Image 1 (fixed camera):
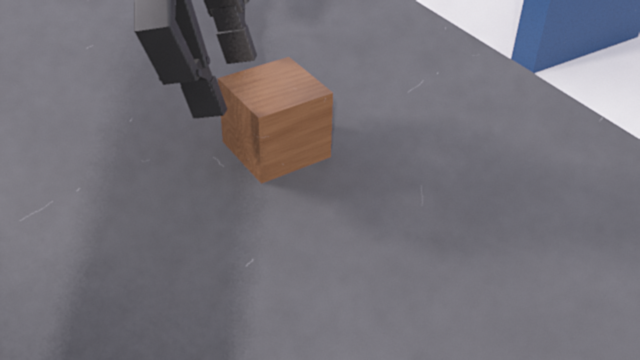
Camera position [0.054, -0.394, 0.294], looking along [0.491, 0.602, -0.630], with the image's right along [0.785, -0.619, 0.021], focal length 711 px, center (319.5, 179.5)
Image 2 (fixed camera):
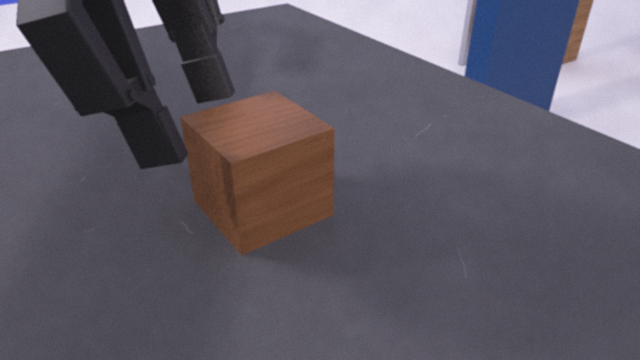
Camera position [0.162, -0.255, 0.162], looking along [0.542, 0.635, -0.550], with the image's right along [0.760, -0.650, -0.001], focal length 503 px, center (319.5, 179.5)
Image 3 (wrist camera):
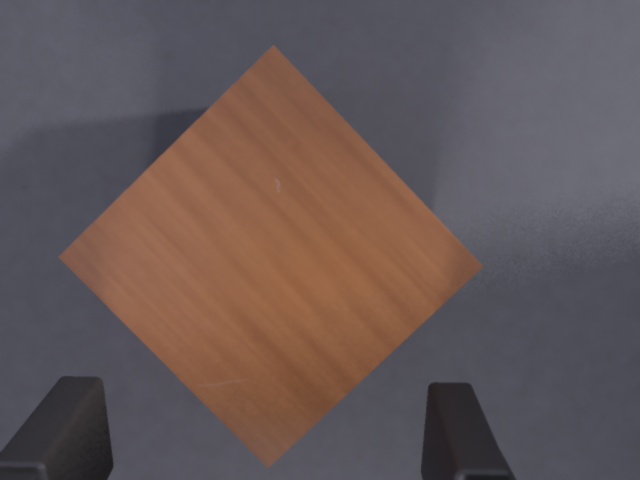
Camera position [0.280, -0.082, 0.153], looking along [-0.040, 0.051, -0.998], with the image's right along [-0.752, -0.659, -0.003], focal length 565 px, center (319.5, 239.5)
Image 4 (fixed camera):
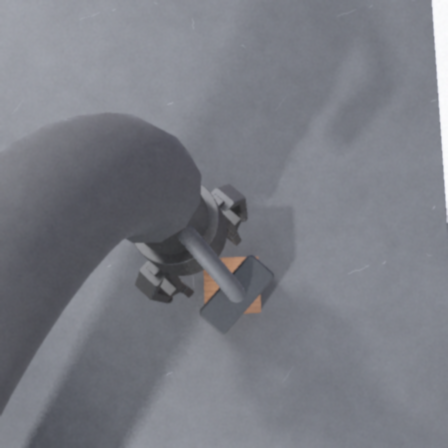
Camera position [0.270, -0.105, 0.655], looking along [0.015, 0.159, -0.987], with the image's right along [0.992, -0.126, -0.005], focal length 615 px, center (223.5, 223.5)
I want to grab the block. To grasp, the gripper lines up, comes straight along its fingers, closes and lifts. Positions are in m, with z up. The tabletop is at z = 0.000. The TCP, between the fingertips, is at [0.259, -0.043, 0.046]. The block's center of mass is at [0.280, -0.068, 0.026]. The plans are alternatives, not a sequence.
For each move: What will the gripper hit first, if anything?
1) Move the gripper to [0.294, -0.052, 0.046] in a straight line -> The block
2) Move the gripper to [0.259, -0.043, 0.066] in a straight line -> Nothing
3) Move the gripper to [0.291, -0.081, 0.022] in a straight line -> The block
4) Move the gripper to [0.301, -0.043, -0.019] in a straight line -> The block
